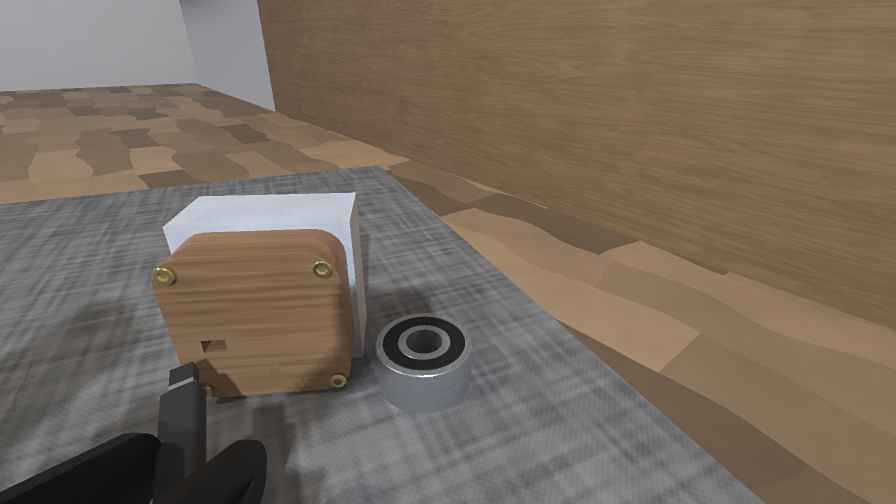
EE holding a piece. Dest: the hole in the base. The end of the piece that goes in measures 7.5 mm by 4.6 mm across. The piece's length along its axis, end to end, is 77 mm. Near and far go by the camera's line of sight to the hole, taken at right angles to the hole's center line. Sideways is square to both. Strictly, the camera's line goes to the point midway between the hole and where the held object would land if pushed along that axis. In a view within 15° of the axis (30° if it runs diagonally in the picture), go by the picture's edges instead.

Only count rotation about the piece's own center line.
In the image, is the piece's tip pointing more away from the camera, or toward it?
Away
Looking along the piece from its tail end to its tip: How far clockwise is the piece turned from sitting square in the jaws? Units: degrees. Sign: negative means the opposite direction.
-6
